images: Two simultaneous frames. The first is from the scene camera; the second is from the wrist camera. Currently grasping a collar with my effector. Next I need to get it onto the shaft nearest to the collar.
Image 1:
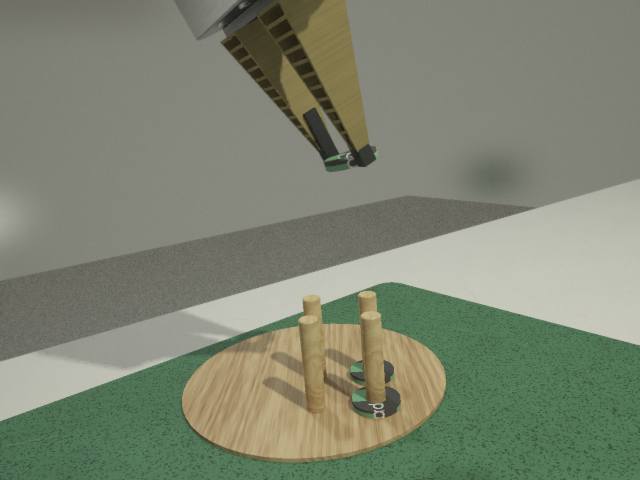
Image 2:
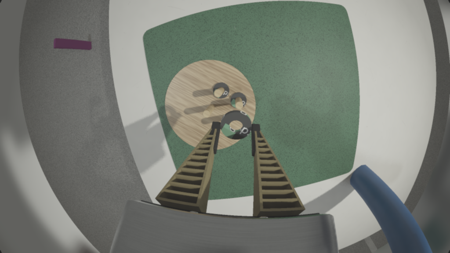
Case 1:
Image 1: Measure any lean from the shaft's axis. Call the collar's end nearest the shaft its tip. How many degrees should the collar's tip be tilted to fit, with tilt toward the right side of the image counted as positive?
-11°
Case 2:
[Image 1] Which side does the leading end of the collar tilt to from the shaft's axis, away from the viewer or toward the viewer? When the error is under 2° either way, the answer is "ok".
Away
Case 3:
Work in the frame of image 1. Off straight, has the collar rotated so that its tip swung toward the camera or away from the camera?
Away from the camera
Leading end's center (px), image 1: [352, 163]
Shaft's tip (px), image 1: [370, 314]
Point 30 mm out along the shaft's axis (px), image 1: [367, 261]
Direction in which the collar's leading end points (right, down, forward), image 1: [0.28, 0.91, 0.29]
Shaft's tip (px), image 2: [239, 105]
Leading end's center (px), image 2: [236, 124]
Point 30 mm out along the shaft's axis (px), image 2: [239, 109]
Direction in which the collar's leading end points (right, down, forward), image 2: [0.09, -0.50, 0.86]
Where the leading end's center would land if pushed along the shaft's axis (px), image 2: [236, 107]
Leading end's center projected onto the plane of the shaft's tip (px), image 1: [362, 313]
